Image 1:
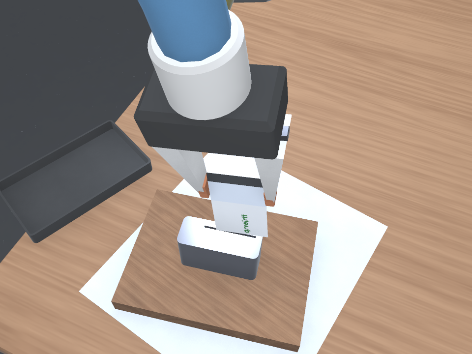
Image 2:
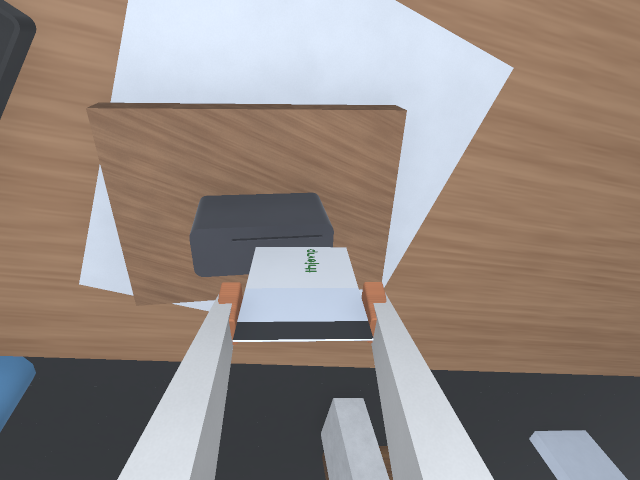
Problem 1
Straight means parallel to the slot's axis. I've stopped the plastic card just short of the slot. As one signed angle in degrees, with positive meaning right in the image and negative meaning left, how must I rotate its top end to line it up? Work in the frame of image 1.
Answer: 5°
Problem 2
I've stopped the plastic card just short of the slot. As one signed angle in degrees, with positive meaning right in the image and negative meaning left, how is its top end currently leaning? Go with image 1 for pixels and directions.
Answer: -5°
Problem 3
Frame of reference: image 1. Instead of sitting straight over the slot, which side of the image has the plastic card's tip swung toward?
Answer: Right
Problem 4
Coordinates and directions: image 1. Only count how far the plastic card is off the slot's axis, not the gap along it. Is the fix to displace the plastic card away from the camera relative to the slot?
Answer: Yes
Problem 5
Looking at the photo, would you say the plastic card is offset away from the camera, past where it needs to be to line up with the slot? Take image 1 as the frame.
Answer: No
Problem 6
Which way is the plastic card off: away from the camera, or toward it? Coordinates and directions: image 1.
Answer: toward
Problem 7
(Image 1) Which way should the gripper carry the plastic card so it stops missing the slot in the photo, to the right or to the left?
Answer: It should carry it to the left.
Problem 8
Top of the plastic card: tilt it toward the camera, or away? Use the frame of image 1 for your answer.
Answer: Toward
